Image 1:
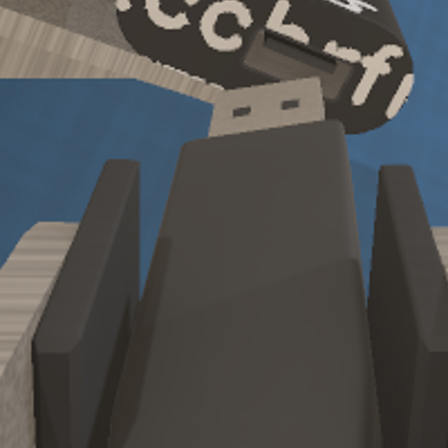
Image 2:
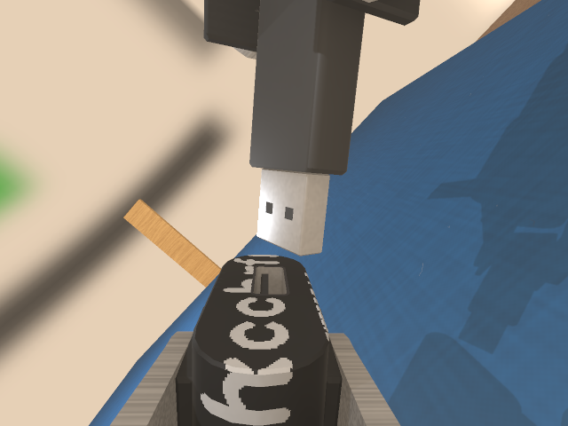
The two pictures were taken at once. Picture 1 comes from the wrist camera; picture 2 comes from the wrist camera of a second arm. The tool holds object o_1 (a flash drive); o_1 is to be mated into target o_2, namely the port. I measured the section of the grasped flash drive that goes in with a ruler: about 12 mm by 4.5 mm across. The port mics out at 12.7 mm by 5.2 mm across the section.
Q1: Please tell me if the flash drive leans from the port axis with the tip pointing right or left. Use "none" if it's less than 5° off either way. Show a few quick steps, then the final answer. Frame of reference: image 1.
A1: Tip at [270, 100]
30 mm back along its center line: [258, 291]
If it were straight, that would be at [265, 279]
The difference has a component of 7.9 px left
At about 12.85 px/mm, that's 7.9 / 12.85 = 0.6 mm
Its rear end leans asin(0.6 / 30) = 1° that way, so its tip points right
Answer: none

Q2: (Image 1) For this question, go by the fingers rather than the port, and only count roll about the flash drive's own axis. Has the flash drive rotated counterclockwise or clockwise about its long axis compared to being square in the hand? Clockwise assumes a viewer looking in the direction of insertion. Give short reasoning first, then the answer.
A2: Across its tip, its midline runs from [220, 108] to [321, 92]
Square in the fingers, that would run from [219, 98] to [322, 102]
So it's rolled about 12° counterclockwise
Answer: counterclockwise

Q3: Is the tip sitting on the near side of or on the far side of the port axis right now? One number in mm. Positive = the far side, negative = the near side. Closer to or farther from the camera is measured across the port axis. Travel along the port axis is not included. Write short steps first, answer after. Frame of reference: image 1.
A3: Image 1: tip at [270, 100], port at [297, 65]
Image 2: tip at [287, 244], port at [269, 279]
Let g be the gap along the axis, d the offset away from image 1's camera, and s the offset to the right in image 1
s ≈ -3.3 mm
In image 1 it looks 3.9 mm out along the axis: 0.41 g + 0.91 d + 0.04 s = 3.9
In image 2 it looks 5.5 mm out along the axis: 0.93 g + 0.16 d + 0.32 s = 5.5
Solving: g = 6.8 mm, d = 1.4 mm
Answer: 1.4

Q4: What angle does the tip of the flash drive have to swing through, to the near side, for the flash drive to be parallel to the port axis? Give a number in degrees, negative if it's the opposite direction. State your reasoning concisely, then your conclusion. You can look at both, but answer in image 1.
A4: Tip at [270, 100]
30 mm back along its center line: [258, 291]
If it were straight, that would be at [265, 279]
The difference has a component of 11.7 px to the far side
At about 10.87 px/mm, that's 11.7 / 10.87 = 1.1 mm
Its rear end leans asin(1.1 / 30) = 2° that way, so its tip points to the near side
Answer: -2

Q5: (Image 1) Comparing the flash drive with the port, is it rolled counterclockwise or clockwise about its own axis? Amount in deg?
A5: 34° counterclockwise

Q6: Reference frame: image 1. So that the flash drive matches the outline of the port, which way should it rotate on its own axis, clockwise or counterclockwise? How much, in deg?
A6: 34° clockwise
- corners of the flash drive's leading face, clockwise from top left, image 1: [216, 91], [319, 75], [324, 109], [223, 124]
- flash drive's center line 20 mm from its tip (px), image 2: [298, 118]
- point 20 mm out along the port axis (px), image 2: [274, 162]
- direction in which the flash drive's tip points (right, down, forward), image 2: [-0.08, 0.98, 0.15]
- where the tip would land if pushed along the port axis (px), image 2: [285, 284]
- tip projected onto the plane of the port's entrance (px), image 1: [271, 74]
